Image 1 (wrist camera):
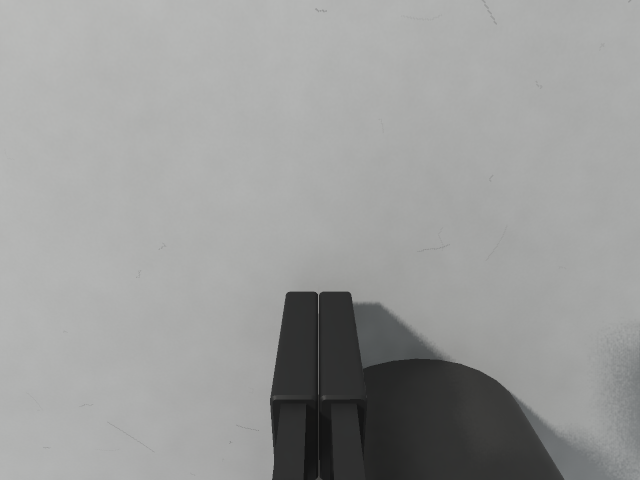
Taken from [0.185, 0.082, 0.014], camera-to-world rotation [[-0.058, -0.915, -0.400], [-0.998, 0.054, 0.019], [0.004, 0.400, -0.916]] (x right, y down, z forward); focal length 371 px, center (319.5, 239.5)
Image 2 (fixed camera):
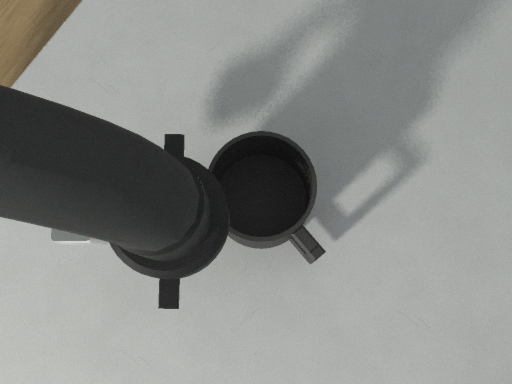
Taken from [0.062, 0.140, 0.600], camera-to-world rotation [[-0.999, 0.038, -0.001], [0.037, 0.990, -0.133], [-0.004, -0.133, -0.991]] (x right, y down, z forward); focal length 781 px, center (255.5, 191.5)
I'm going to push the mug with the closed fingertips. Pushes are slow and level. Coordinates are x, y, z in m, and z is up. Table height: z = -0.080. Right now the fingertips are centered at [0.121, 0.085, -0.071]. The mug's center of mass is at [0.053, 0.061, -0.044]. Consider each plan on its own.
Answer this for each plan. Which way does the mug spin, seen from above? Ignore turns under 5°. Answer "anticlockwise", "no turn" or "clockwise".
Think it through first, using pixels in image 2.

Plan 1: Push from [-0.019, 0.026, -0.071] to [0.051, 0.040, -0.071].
Center of mass: [265, 199]
Path: [347, 161] to [267, 180]
Looking along the push, its line passes 0.020 m right of the center of mass.
Pushing on the right turns it counterclockwise.
Answer: anticlockwise

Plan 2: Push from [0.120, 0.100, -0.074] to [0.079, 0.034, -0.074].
Center of mass: [265, 199]
Path: [189, 252] to [234, 174]
Looking along the push, its line passes 0.036 m left of the center of mass.
Pushing on the left turns it clockwise.
Answer: clockwise
